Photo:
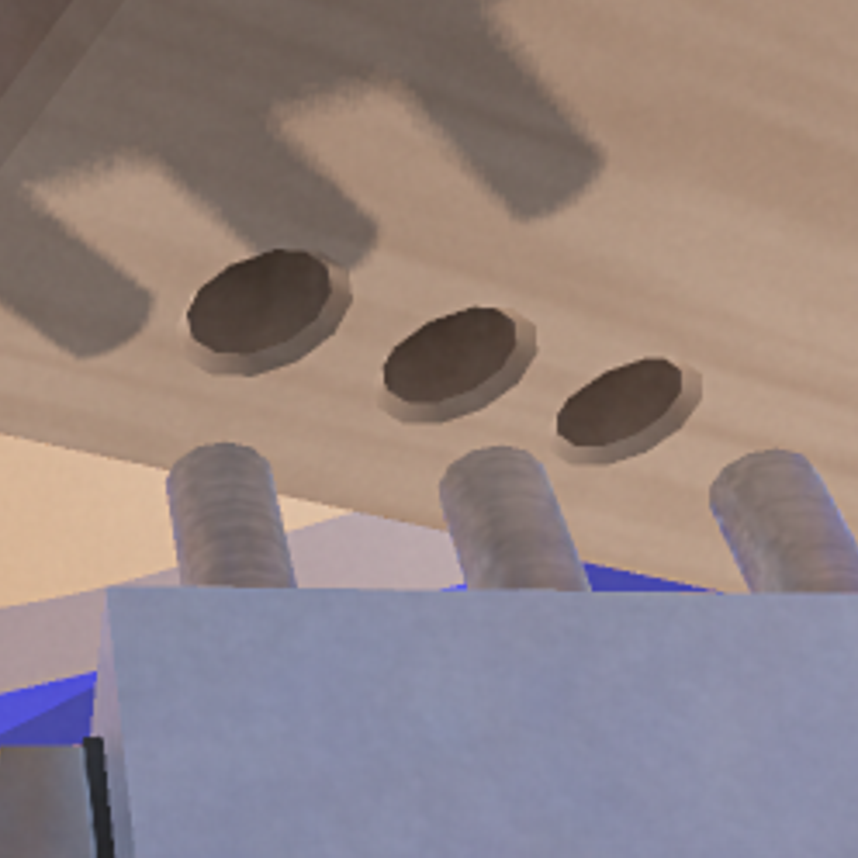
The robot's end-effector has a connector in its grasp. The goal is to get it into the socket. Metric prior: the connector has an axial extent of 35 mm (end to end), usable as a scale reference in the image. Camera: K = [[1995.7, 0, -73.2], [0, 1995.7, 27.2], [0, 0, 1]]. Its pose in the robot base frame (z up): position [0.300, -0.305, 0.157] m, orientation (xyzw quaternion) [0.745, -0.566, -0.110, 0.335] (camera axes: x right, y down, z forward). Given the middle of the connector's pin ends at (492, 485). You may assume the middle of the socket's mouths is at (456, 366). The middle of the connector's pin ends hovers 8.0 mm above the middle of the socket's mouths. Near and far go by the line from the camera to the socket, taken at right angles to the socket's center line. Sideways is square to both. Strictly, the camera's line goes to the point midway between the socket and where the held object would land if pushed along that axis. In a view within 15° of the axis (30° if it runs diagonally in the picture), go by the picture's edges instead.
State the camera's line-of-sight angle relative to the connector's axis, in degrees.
46.5°
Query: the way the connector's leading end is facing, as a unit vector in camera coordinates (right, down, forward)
[-0.01, -0.52, 0.85]
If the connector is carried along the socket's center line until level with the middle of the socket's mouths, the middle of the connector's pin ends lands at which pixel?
(418, 349)
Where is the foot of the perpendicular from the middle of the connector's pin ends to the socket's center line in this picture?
(530, 502)
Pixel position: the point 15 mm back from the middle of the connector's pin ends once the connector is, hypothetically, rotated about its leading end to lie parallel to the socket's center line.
(659, 798)
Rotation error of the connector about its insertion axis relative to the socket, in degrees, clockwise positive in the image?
-28.5
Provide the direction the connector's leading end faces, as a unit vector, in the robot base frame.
[-0.07, -0.24, -0.97]
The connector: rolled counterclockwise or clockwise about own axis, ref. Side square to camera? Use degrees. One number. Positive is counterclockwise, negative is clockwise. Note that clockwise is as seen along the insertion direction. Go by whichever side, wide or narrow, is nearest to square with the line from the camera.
-23.4
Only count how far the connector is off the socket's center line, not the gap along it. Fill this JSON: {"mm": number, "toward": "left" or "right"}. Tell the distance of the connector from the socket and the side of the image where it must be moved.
{"mm": 1.1, "toward": "right"}
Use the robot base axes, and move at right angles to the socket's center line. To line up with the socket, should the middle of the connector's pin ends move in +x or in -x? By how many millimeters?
-x, 1.0 mm
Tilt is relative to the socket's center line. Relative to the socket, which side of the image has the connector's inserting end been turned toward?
Right
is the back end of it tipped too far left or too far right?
left
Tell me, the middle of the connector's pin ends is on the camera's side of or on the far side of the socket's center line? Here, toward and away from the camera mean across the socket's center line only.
Camera's side
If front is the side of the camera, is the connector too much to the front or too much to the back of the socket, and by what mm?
Too much to the front, 2.6 mm.
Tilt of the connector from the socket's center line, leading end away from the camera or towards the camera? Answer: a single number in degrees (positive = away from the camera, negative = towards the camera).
13.0
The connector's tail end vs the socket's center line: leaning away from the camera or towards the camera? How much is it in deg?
Towards, 13.0°
